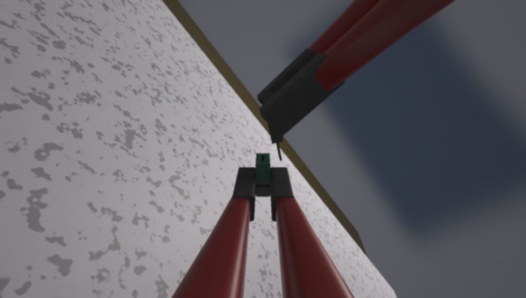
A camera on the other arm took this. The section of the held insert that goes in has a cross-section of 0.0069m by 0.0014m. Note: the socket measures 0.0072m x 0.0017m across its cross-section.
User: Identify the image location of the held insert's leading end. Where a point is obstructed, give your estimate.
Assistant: (280, 157)

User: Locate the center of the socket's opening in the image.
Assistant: (263, 158)

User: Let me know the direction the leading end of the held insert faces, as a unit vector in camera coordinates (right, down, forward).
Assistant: [0.20, 0.86, 0.46]

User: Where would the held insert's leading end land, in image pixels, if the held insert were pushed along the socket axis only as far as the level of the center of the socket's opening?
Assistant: (280, 165)

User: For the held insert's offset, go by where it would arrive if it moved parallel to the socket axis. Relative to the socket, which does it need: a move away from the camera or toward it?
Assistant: away

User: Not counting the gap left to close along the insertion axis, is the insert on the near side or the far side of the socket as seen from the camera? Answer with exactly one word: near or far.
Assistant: near

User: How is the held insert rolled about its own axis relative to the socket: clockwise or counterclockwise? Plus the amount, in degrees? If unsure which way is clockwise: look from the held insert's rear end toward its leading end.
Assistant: Unclear from this view: probably between 6° clockwise and 32° counterclockwise. A closer look or another angle would help.

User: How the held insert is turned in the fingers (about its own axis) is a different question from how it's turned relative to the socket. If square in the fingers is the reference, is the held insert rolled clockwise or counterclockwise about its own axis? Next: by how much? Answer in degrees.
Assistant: Hard to tell from this view: probably between 14° clockwise and 24° counterclockwise. I'd look again from closer, or from another side.

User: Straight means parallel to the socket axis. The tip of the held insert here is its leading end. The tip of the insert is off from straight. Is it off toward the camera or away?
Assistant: away

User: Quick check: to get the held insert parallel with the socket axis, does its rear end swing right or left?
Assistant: right
